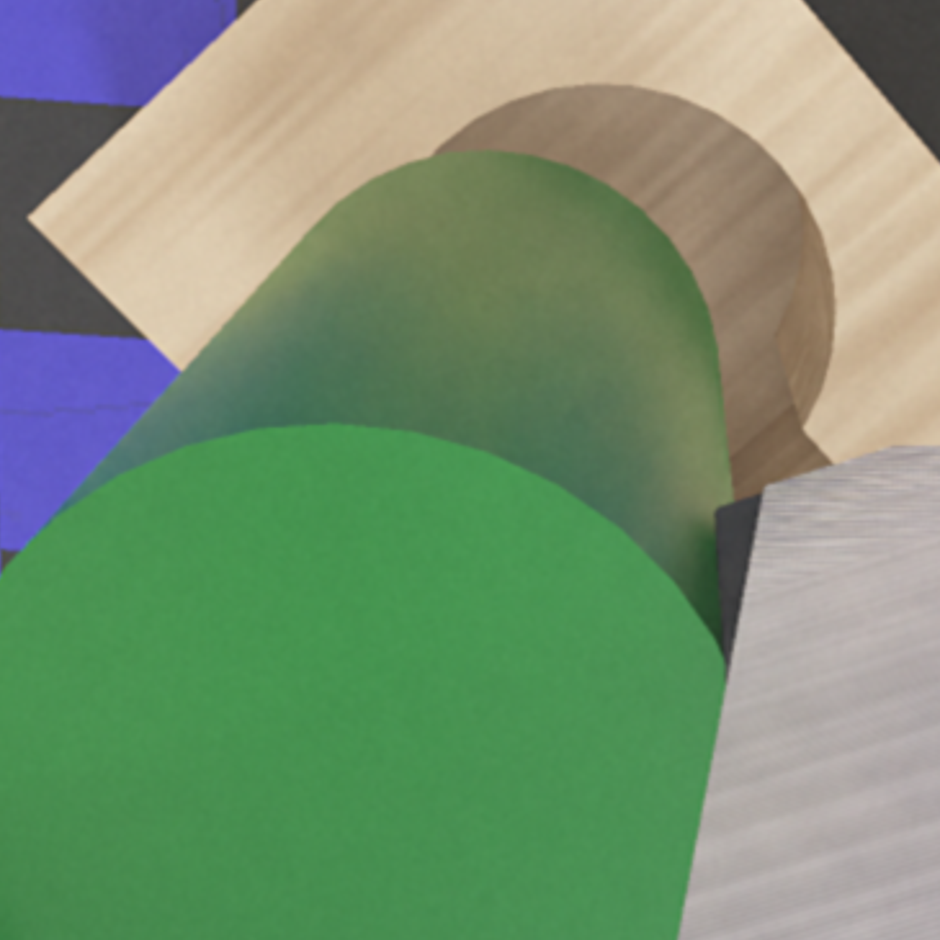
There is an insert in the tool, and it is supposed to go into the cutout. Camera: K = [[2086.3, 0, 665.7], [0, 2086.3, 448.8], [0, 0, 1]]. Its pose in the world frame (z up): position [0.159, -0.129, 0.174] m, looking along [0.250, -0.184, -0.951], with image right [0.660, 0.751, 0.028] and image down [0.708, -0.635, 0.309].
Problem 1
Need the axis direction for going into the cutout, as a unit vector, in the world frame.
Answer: [0.00, 0.00, -1.00]

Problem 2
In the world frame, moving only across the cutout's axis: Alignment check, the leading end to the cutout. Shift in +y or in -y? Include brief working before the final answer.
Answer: Move right ≈ 7.5 mm, along [0.66, 0.75, 0.00]
Move down in the image ≈ -1.4 mm, along [0.75, -0.66, 0.00]
y: 7.5 × 0.75 + -1.4 × -0.66 = 6.5 mm
So: +y

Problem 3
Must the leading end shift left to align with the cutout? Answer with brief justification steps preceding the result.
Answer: Leading end at (489, 380), cutout at (602, 319)
Gap along the axis ≈ 10.7 mm
Pushed straight in, it lands at (497, 338)
Its miss has a component of 105.1 px left
Scale that way ≈ 14.06 px/mm
Offset = 105.1 / 14.06 = 7.5 mm
So: No

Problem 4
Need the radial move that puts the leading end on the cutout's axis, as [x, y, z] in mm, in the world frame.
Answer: [3.9, 6.5, 0.0]

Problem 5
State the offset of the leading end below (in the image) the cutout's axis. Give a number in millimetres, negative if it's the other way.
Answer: 1.4

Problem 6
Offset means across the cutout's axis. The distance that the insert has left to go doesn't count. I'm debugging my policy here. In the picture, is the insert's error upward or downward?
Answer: Downward

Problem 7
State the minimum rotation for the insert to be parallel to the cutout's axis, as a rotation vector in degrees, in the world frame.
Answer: [0, 2, 0]

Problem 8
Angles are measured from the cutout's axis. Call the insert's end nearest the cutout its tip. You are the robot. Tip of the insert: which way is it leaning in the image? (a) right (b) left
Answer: a

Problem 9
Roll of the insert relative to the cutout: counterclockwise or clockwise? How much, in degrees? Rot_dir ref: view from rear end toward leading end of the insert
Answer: Clockwise, 23°

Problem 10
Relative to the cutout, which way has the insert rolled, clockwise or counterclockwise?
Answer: Clockwise

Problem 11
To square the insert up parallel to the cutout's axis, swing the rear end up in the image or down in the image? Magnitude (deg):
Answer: Down, 2°

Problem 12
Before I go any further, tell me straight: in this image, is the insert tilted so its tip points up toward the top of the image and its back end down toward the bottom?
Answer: No

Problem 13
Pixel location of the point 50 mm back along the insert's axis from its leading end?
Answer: (396, 670)

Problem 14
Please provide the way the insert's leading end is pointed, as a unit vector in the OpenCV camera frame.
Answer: [0.00, -0.28, 0.96]

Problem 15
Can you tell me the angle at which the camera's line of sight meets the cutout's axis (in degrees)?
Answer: 14°

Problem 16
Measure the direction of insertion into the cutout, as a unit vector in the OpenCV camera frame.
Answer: [-0.03, -0.31, 0.95]
